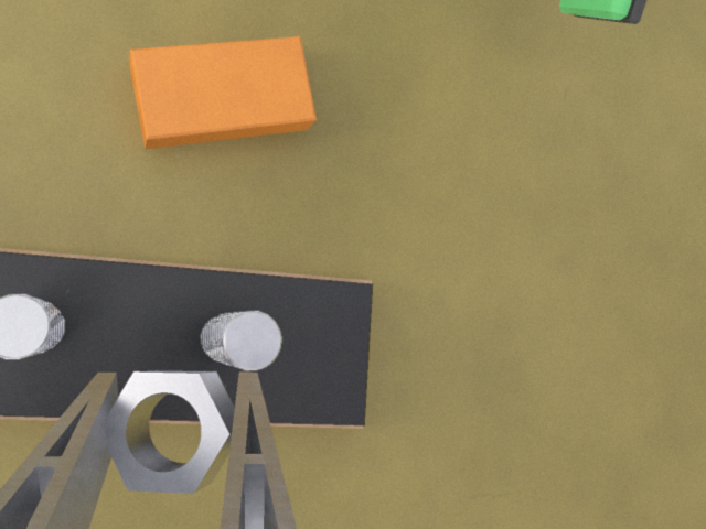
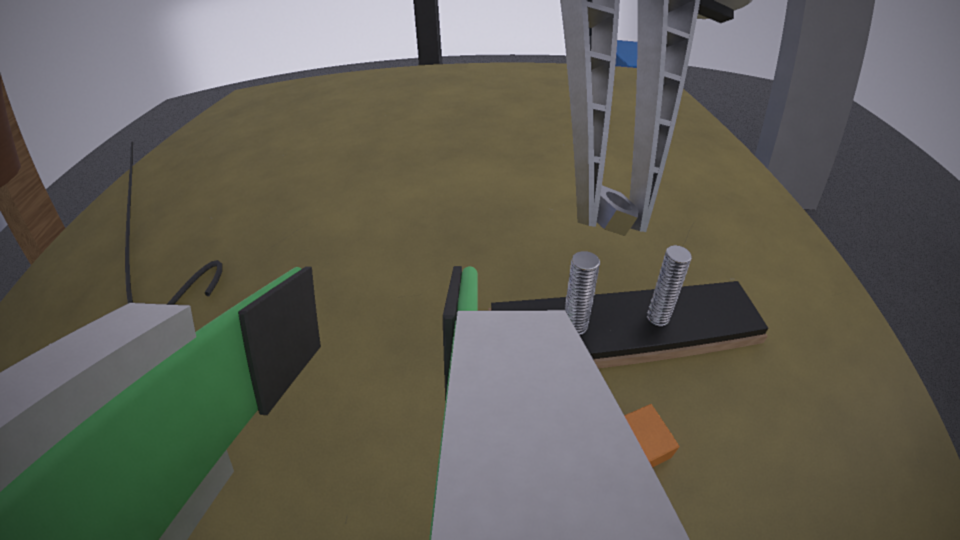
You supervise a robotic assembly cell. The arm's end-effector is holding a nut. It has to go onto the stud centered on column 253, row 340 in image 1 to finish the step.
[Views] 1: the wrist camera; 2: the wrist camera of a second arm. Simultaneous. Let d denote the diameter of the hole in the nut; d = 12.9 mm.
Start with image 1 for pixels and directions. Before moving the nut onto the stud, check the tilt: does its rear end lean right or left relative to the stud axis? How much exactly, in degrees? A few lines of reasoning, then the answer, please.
Leading end at [184, 425]
10 mm back along its center line: [163, 431]
If it were straight, that would be at [189, 433]
The difference has a component of 25.2 px left
At about 6.24 px/mm, that's 25.2 / 6.24 = 4.0 mm
Its rear end leans asin(4.0 / 10) = 24° that way, so its leading end points right
So: 24° left
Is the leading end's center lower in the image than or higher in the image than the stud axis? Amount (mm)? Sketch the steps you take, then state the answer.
Leading end at [184, 425], stud at [253, 340]
Gap along the axis ≈ 8.2 mm
Pushed straight on, it lands at [180, 420]
Its miss has a component of 78.1 px toward the bottom of the picture
Scale that way ≈ 5.27 px/mm
Offset = 78.1 / 5.27 = 14.8 mm
So: 14.8 mm lower
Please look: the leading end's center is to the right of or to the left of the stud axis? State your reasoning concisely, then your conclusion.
Leading end at [184, 425], stud at [253, 340]
Gap along the axis ≈ 8.2 mm
Pushed straight on, it lands at [180, 420]
Its miss has a component of 71.6 px left
Scale that way ≈ 5.26 px/mm
Offset = 71.6 / 5.26 = 13.6 mm
So: Left
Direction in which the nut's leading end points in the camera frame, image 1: [0.11, 0.11, 0.99]
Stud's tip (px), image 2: [585, 259]
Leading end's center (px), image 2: [606, 219]
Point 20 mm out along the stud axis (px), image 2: [591, 218]
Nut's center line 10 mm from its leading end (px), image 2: [618, 201]
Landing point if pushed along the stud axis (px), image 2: [604, 235]
